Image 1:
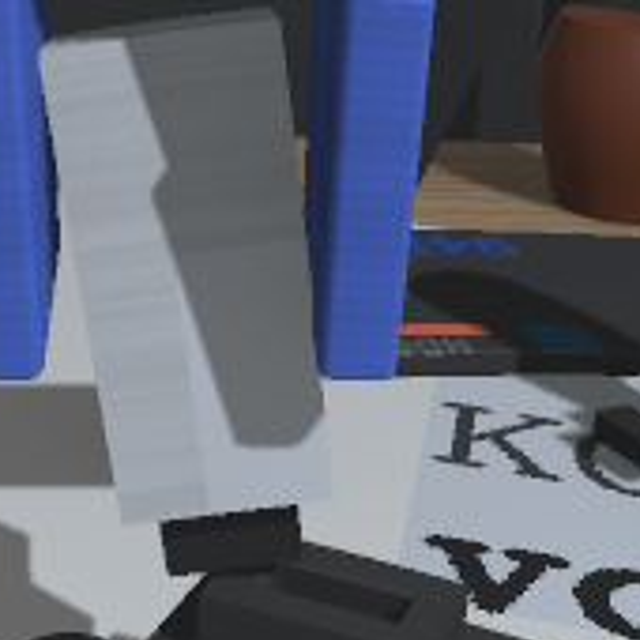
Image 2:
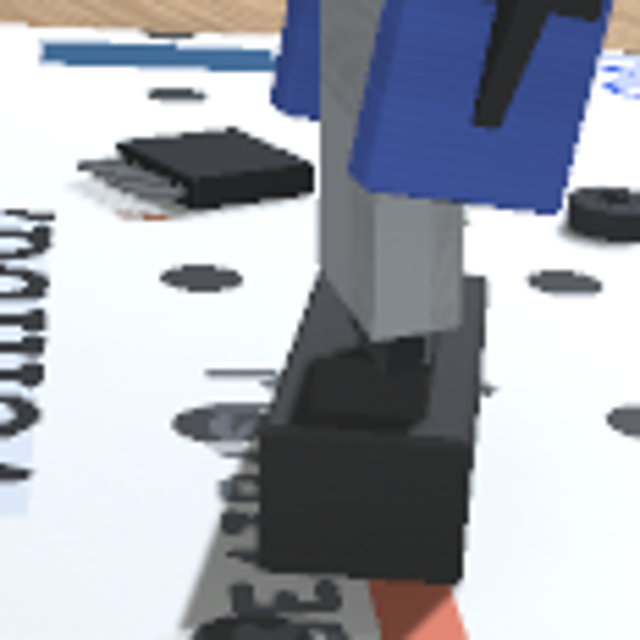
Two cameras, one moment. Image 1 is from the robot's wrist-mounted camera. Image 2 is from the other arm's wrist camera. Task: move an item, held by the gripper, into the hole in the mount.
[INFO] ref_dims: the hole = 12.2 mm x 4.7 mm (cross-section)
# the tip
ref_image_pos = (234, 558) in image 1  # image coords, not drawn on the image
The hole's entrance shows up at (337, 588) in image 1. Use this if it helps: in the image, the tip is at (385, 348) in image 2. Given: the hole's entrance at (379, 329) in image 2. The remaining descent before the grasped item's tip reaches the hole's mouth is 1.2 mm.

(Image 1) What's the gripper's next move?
Swing the item's tail end 9.8 deg right and 3.7 deg towards the camera, pivoting on its tip. Roll it 26.0 deg clockwise, as seen from its tail end. Shift the item 9.1 mm right and 1.6 mm towards the camera. Then slide it straight in.
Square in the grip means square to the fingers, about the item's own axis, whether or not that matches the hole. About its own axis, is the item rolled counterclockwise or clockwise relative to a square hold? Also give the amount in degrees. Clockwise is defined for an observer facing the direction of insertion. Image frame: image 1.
Counterclockwise, 0.9 deg
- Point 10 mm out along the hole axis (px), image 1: (348, 487)
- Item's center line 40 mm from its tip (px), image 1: (169, 104)
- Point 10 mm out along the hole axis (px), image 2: (383, 247)
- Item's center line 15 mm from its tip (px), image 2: (389, 229)
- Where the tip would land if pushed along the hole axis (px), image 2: (385, 358)
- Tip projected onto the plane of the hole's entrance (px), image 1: (234, 570)
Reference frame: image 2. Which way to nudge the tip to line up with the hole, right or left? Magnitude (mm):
Left, 0.8 mm
